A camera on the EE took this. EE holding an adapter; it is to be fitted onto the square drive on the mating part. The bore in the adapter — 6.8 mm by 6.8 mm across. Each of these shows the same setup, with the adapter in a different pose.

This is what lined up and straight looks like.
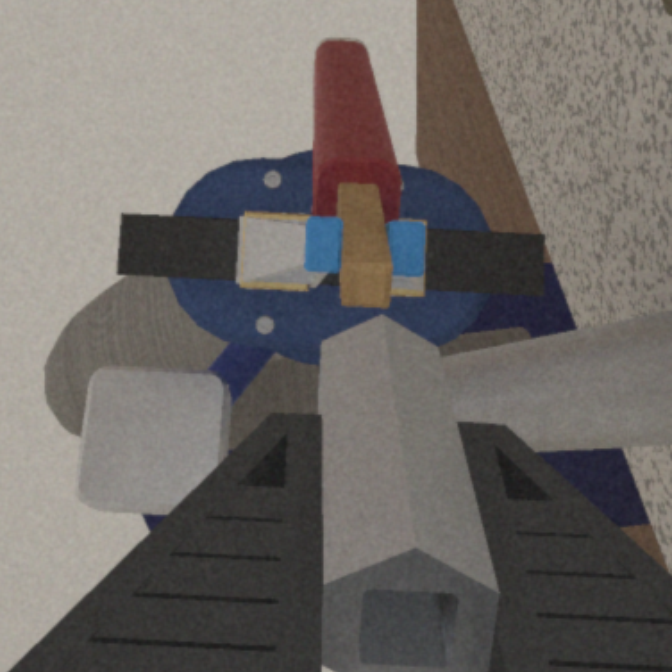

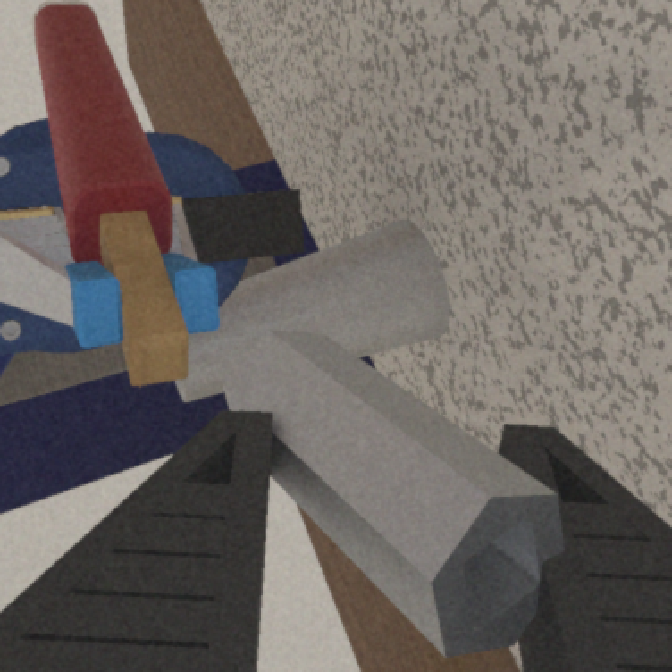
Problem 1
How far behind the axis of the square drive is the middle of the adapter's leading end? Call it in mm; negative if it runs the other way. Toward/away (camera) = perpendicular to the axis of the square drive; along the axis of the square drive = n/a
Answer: 3
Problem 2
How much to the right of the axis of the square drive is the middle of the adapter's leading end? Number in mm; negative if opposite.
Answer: 11
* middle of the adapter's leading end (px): (280, 386)

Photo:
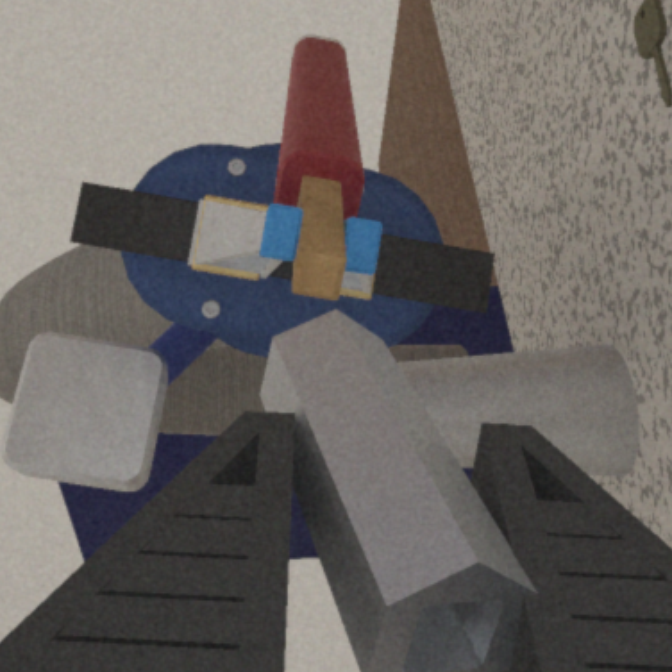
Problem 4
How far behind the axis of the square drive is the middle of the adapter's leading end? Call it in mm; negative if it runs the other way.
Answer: -1
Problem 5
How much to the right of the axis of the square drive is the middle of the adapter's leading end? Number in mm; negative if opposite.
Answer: 0
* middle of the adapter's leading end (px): (321, 365)

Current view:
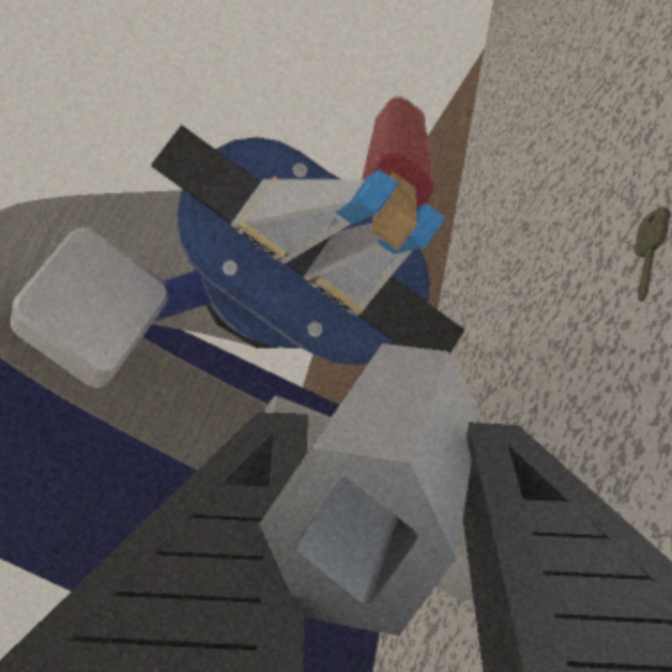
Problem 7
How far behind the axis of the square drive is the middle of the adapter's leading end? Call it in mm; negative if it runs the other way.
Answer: 0
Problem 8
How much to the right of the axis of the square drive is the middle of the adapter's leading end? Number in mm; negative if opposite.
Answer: 3
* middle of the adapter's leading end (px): (411, 404)

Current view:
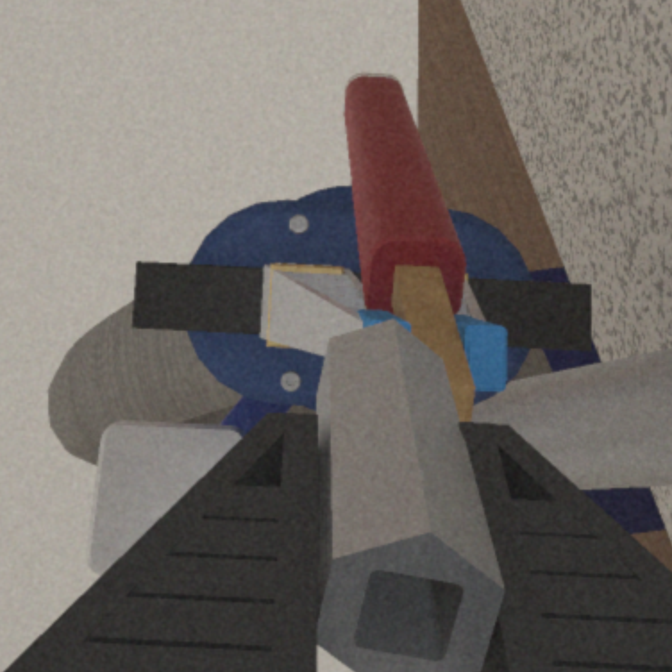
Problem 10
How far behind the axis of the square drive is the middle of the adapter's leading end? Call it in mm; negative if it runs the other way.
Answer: -6
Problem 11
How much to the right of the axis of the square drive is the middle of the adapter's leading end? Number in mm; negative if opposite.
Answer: -6
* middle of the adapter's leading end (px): (378, 377)

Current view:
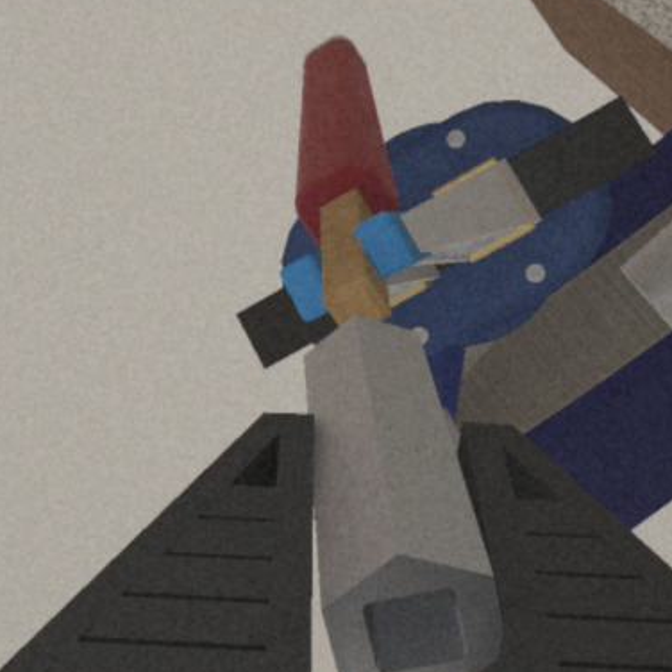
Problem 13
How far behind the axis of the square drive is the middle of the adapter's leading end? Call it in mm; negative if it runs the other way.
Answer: 1
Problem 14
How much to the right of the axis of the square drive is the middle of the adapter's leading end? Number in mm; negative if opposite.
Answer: 0
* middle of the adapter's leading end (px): (366, 370)

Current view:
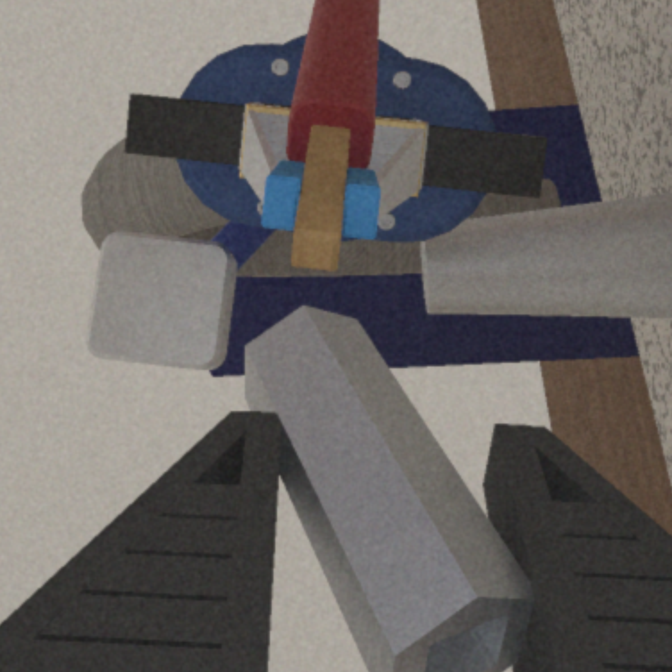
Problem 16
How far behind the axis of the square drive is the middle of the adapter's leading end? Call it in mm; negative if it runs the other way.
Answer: -6
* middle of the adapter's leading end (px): (299, 356)

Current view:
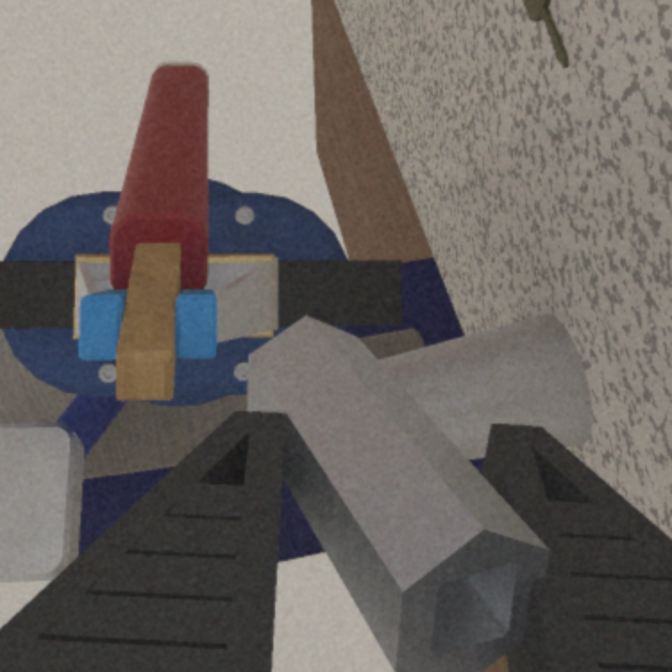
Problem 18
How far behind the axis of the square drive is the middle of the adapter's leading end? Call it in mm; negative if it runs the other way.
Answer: -3
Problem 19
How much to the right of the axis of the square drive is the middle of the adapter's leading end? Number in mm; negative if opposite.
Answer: 17
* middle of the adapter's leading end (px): (302, 374)
